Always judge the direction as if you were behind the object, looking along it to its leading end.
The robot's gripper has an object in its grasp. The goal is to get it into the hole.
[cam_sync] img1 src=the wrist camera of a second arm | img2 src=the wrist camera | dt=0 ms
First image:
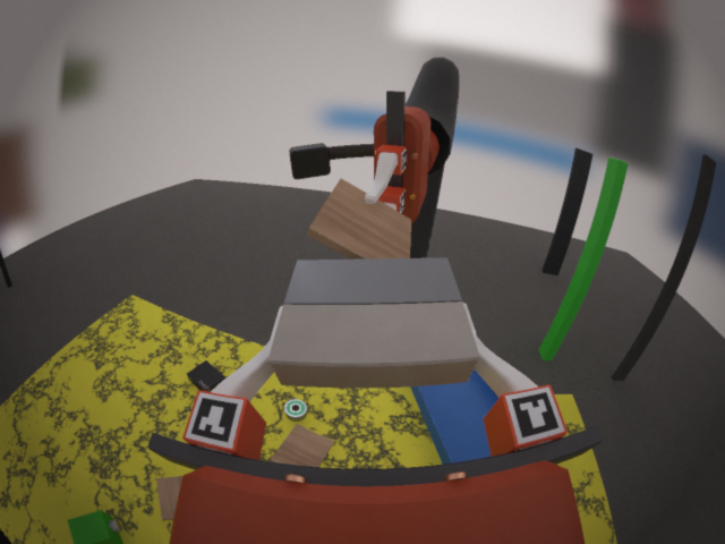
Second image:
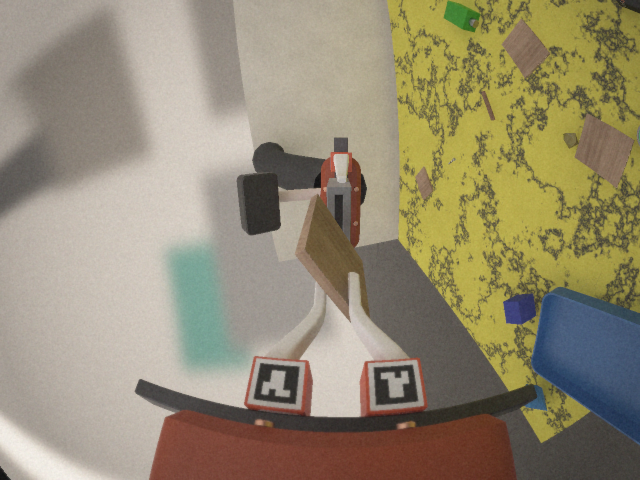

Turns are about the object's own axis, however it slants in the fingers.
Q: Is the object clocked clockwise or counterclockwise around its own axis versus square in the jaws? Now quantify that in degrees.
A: counterclockwise, 31.2°
